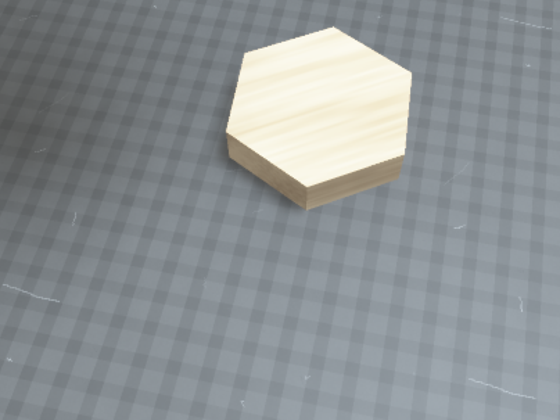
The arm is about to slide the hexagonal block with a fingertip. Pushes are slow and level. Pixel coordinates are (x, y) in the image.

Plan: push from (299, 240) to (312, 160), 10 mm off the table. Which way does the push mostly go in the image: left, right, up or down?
up

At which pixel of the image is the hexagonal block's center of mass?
(320, 115)

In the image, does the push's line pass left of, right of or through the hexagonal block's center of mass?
Through it

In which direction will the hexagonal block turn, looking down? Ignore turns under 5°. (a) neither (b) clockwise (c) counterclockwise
a
